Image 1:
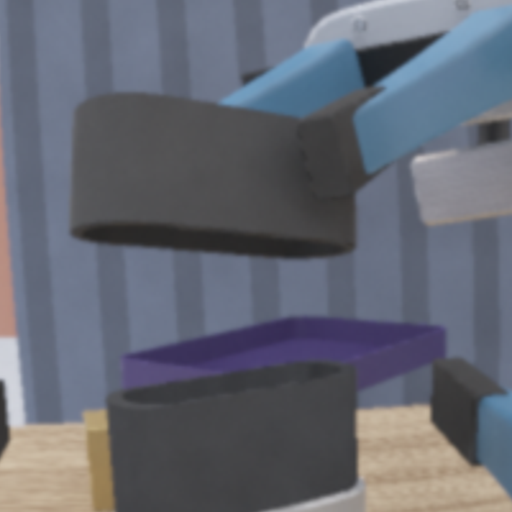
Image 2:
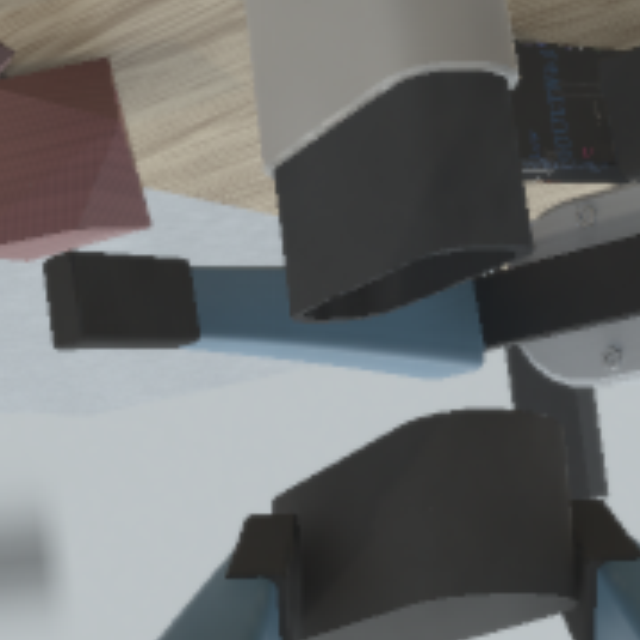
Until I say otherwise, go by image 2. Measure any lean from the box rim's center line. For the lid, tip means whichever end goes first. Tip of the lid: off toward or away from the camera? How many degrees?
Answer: Away, 13.6°
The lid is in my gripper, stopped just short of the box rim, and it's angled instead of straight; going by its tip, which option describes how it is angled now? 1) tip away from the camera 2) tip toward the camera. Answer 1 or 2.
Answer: 1
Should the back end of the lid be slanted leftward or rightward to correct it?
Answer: It should be slanted rightward.
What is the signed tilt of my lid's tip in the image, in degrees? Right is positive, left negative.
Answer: 4.0°
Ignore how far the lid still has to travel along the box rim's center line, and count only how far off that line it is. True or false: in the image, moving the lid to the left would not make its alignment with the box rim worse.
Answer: False
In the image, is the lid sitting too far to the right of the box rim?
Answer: No
